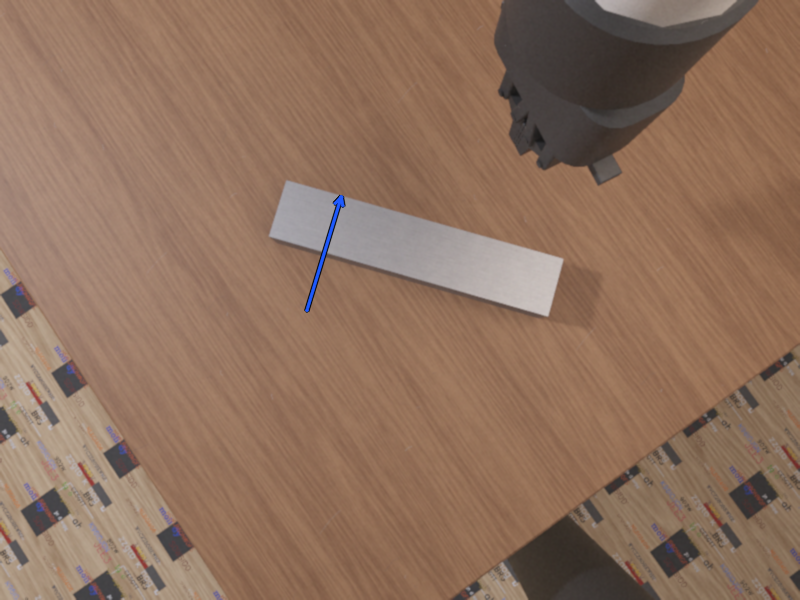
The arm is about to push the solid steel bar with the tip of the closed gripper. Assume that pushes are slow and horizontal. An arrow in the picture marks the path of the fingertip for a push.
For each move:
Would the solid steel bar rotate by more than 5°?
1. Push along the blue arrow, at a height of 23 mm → Yes.
